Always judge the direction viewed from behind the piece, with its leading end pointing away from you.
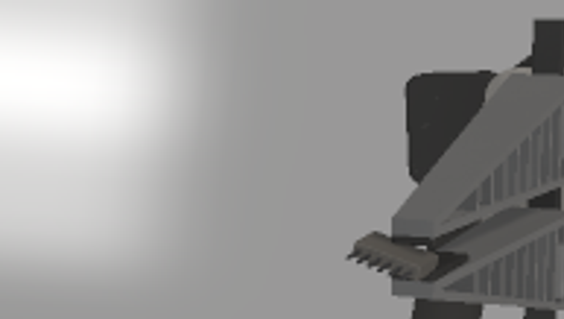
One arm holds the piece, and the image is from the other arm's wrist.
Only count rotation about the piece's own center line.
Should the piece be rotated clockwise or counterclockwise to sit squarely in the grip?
clockwise
